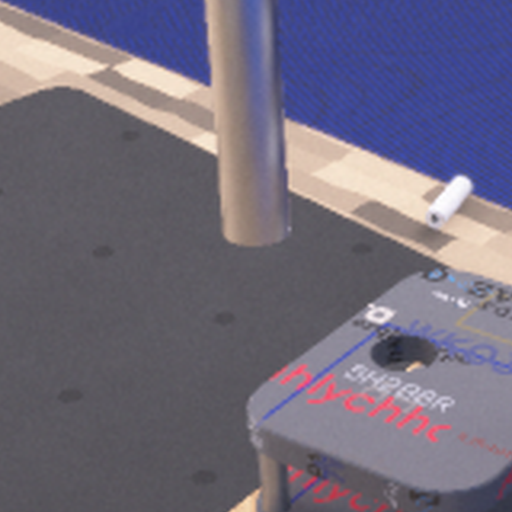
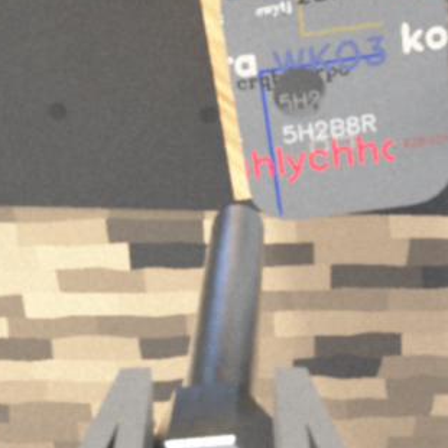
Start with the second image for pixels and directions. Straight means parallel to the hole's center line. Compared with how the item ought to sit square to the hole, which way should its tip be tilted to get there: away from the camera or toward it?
Toward it

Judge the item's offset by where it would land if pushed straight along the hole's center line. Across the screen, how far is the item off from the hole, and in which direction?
15 mm to the left

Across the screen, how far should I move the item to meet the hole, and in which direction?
15 mm to the right

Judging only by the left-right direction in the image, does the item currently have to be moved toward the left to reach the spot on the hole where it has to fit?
No

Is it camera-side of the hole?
No.

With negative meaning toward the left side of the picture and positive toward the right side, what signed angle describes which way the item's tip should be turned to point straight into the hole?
-2°

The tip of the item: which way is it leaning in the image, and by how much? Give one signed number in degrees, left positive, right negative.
-2°

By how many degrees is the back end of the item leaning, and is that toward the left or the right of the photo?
2°, toward the left.
